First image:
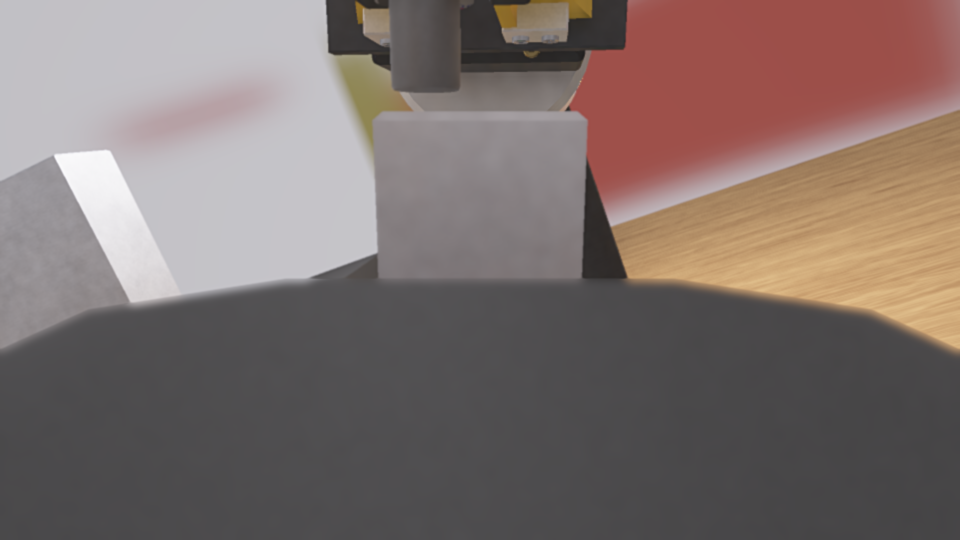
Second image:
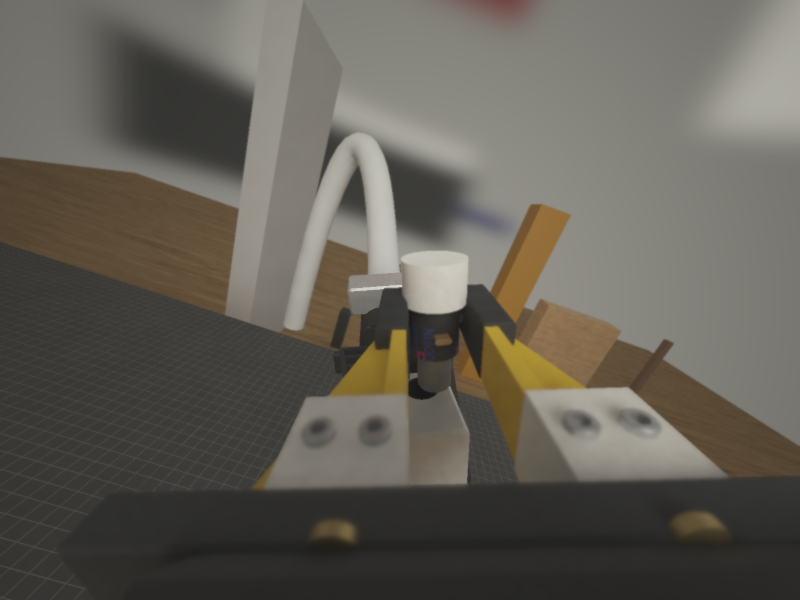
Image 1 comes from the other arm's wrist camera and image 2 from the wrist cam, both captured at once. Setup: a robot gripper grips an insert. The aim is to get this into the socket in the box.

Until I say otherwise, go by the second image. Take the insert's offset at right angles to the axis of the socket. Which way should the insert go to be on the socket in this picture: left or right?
left
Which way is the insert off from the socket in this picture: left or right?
right
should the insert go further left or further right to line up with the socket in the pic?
further left
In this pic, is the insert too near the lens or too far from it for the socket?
Too near
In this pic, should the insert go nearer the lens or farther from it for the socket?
Farther
